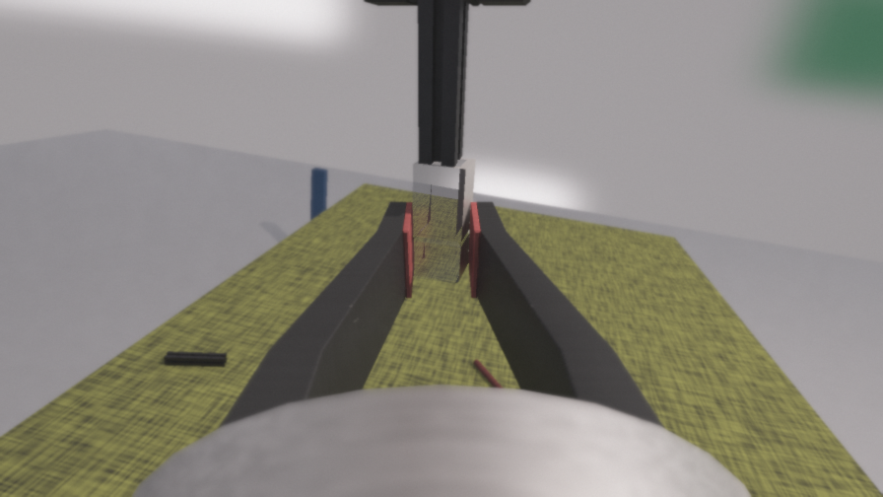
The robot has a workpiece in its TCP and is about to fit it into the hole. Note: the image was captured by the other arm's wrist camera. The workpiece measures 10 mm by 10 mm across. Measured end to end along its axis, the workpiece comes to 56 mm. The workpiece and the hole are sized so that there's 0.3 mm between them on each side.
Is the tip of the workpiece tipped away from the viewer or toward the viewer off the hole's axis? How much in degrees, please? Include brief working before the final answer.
If it were straight, the workpiece would be seen about 79° from end-on
It's seen about 71° from end-on
Its tail end leans 79 - 71 = 8° toward the viewer, so its tip points away from the viewer
=> Away, 8 degrees
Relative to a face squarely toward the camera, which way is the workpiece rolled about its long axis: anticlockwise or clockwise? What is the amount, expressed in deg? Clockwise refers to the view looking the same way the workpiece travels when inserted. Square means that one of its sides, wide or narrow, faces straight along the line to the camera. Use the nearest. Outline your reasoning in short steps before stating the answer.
Across its tip, its midline runs from (423, 157) to (458, 161)
Square to the camera, that would run from (422, 159) to (459, 159)
So it's rolled about 14° clockwise
=> Clockwise, 14 degrees
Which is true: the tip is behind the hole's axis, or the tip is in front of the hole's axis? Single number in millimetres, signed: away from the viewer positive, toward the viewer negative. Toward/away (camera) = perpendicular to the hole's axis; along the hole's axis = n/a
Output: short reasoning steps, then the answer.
Tip at (440, 159), hole at (445, 161)
Gap along the axis ≈ 1.3 mm
Pushed straight in, it lands at (440, 164)
Its miss has a component of 3.0 px toward the viewer
Scale that way ≈ 0.72 px/mm
Offset = 3.0 / 0.72 = 4.2 mm
=> -4.2
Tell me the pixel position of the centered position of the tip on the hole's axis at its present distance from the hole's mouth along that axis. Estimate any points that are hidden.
(445, 156)
